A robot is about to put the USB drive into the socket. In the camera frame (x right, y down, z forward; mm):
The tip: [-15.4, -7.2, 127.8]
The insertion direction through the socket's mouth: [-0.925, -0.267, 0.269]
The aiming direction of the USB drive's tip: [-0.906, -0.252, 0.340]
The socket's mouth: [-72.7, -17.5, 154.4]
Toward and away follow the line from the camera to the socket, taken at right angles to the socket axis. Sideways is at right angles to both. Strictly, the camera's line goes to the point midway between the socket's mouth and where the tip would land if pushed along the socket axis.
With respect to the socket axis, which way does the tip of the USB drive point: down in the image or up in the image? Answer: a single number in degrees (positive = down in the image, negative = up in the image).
0
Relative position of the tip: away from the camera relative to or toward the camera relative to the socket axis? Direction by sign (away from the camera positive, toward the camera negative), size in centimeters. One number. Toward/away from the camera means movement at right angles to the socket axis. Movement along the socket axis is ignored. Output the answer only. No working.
-1.00
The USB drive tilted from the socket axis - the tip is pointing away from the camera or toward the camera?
Away
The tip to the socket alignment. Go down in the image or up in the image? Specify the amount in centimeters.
Down, 0.60 cm
